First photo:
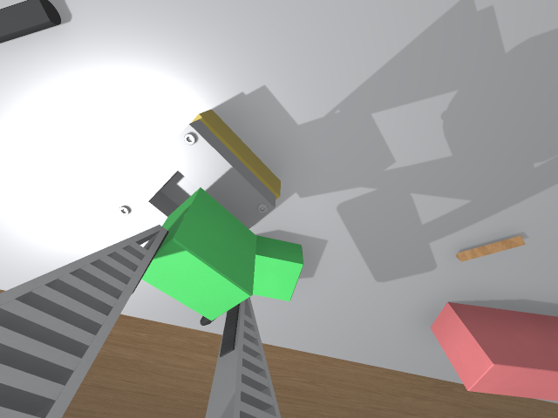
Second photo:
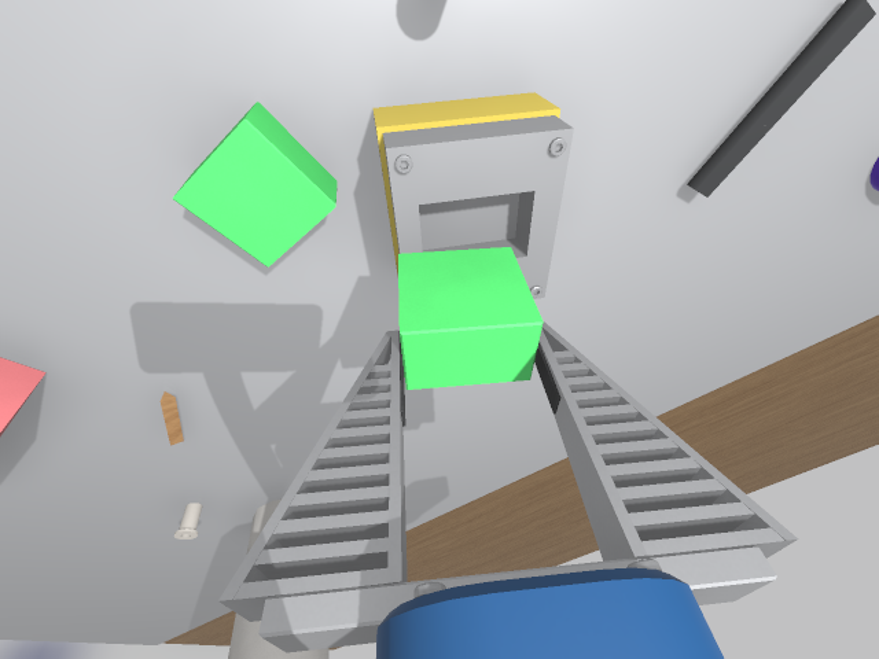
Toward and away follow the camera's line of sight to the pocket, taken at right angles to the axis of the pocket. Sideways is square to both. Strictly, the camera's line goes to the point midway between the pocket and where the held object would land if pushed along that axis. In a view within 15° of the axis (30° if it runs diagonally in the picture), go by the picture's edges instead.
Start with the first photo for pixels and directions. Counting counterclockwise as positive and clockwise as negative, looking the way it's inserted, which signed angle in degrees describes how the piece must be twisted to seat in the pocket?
2°

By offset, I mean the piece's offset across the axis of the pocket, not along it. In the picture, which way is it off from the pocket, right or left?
right

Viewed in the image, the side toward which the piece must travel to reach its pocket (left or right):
Left

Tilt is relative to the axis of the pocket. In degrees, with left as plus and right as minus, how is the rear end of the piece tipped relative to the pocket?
-4°
